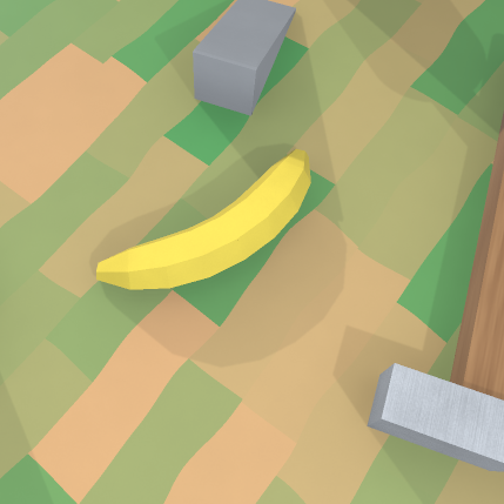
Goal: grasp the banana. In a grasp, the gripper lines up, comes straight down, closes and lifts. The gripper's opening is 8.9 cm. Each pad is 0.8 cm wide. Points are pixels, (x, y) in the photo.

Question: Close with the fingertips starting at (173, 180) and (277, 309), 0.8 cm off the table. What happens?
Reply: It's held firmly, and lifts cleanly.
